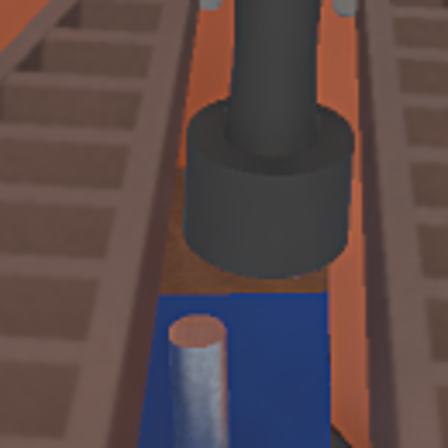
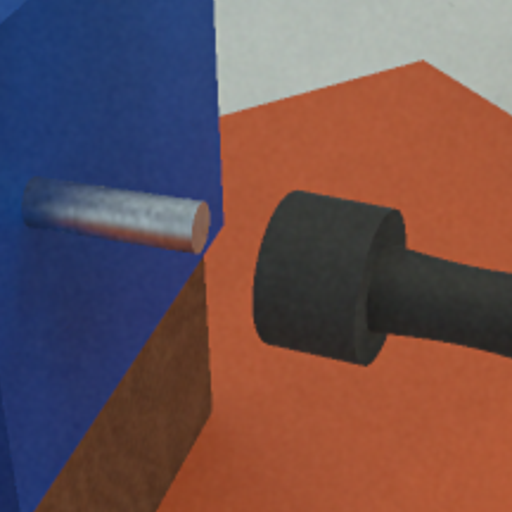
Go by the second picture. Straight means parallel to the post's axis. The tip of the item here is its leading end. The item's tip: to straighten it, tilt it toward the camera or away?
Toward, by 4°.
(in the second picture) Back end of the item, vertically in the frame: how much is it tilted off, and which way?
3°, down
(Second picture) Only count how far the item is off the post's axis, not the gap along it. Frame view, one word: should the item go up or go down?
up
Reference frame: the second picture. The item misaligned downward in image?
Yes
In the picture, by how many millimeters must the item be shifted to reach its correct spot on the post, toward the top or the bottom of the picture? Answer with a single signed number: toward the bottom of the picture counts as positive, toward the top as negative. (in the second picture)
-3 mm
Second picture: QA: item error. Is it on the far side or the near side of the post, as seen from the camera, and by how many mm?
Near side, 7 mm
